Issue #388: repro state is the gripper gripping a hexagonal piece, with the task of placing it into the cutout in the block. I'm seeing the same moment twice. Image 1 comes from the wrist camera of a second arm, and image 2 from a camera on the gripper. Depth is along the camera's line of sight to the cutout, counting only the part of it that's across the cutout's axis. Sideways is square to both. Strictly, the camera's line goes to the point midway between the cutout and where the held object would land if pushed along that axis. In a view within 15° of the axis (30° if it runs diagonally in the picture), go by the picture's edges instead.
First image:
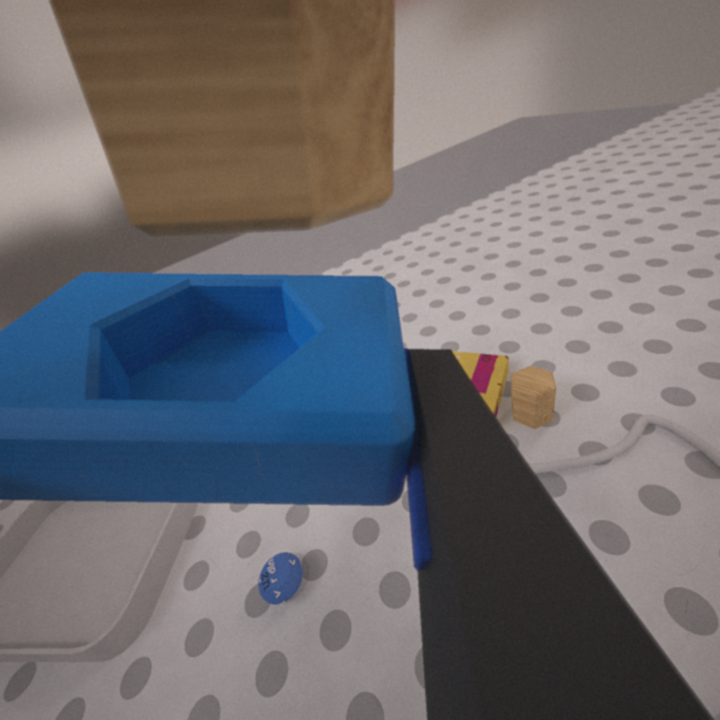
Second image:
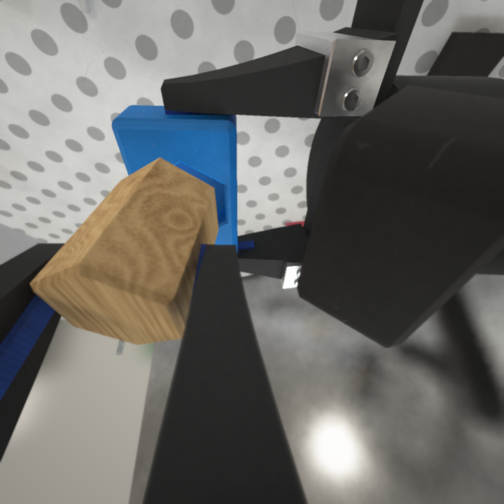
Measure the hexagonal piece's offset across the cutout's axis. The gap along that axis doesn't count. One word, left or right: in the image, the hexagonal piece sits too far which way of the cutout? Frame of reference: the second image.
left
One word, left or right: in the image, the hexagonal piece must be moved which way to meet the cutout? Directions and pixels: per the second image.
right
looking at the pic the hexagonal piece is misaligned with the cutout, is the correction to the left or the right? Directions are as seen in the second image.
to the right
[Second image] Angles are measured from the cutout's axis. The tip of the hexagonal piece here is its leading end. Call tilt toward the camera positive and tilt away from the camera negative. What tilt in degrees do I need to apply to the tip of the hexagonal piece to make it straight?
-6°
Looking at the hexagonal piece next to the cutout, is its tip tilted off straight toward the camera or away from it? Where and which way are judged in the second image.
Its tip is tilted off toward the camera.
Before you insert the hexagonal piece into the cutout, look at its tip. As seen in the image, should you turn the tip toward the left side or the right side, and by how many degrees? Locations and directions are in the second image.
The left side, 7 degrees
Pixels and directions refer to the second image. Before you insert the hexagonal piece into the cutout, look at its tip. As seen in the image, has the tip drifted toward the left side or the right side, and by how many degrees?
The right side, 7 degrees
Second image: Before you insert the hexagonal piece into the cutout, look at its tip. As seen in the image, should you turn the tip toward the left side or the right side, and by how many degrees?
The left side, 7 degrees
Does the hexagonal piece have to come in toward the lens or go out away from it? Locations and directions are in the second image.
out
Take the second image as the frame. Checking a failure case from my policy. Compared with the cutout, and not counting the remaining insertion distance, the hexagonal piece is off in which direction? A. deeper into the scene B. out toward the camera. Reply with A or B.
B
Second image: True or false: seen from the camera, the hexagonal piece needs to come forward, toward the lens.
False
